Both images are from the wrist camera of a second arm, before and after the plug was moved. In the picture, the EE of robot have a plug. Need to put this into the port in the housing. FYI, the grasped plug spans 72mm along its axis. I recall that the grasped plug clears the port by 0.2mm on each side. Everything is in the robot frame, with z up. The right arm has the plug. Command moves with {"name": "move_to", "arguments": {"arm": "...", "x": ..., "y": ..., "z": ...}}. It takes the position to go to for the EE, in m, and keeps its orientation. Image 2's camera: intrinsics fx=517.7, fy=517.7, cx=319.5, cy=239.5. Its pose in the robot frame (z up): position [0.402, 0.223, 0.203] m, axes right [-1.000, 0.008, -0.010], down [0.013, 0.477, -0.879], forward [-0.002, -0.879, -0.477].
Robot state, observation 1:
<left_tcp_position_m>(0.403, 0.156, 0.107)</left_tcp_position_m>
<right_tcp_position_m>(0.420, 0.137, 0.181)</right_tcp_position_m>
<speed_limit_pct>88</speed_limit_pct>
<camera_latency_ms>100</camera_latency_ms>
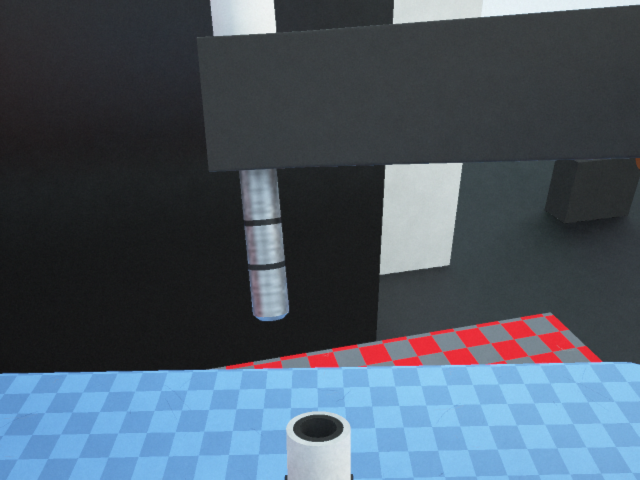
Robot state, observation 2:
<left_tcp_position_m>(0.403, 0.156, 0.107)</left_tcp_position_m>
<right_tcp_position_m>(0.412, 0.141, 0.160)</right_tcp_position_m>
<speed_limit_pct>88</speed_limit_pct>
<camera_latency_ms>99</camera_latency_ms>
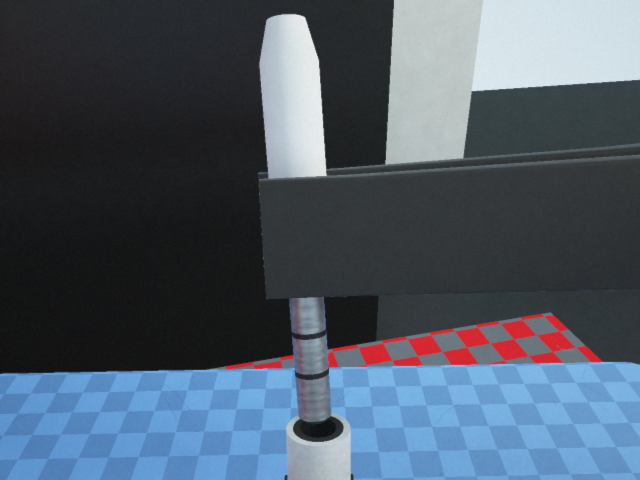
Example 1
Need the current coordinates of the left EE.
(0.403, 0.156, 0.107)

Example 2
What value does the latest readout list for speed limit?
88%
